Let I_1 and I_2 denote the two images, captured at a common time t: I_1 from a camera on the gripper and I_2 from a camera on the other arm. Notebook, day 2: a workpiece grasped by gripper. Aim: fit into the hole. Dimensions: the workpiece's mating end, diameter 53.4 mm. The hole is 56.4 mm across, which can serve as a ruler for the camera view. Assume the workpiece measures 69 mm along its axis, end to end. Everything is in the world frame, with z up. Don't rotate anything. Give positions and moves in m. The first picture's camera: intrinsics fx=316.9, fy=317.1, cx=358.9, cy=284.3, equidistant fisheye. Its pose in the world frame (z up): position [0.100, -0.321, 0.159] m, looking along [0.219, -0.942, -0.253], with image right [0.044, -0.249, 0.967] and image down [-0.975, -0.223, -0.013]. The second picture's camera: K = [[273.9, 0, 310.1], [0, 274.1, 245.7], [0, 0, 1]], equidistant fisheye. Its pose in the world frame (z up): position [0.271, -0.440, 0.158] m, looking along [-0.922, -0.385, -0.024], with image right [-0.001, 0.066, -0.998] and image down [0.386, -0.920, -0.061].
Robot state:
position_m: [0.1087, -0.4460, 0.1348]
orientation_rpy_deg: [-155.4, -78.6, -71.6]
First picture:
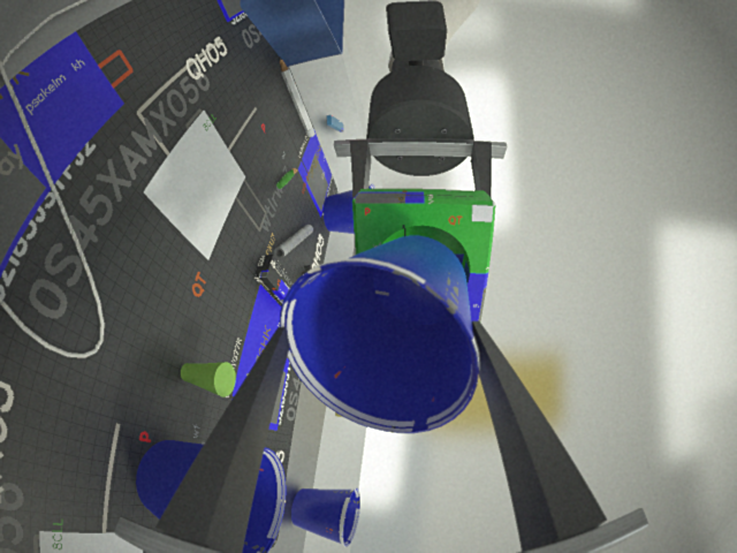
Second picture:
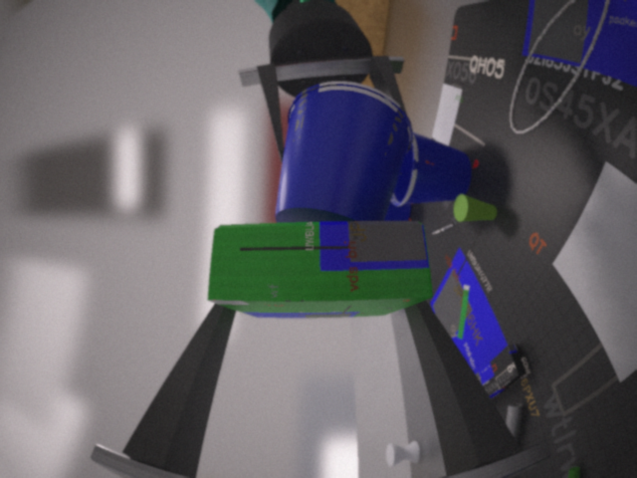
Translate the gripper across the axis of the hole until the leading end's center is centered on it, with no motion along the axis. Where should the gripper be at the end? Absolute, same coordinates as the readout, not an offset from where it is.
[0.1089, -0.4460, 0.1372]
